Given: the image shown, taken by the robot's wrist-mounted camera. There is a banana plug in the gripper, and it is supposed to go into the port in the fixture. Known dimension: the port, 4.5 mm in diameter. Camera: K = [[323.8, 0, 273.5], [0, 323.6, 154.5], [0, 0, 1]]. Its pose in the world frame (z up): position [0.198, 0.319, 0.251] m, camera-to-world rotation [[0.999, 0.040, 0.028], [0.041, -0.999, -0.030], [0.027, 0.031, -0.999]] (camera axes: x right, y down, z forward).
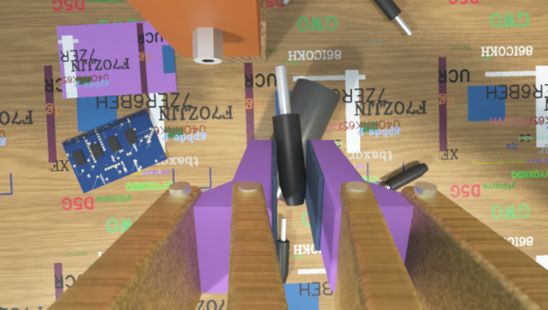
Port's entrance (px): (208, 60)
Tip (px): (280, 65)
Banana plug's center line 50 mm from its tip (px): (295, 203)
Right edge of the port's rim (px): (214, 60)
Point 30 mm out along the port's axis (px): (209, 145)
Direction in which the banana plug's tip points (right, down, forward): [-0.11, -0.99, -0.03]
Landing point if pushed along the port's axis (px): (280, 60)
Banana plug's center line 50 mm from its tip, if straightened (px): (282, 204)

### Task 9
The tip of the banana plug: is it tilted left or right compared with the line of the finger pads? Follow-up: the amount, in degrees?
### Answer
Left, 6°

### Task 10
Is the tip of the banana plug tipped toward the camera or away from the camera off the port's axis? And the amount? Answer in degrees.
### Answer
Away, 1°

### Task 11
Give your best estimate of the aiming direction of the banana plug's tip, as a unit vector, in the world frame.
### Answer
[-0.15, 0.99, 0.00]

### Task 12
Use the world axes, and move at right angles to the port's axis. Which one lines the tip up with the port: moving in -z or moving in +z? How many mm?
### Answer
0 mm

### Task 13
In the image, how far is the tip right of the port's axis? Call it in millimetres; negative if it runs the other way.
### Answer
26

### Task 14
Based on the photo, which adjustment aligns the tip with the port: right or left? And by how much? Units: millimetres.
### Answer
Left, 26 mm

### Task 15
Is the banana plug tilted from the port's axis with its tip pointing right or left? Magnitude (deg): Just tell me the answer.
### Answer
Left, 5°

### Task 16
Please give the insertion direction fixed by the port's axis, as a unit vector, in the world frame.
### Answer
[-0.05, 1.00, 0.00]
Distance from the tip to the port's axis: 26 mm
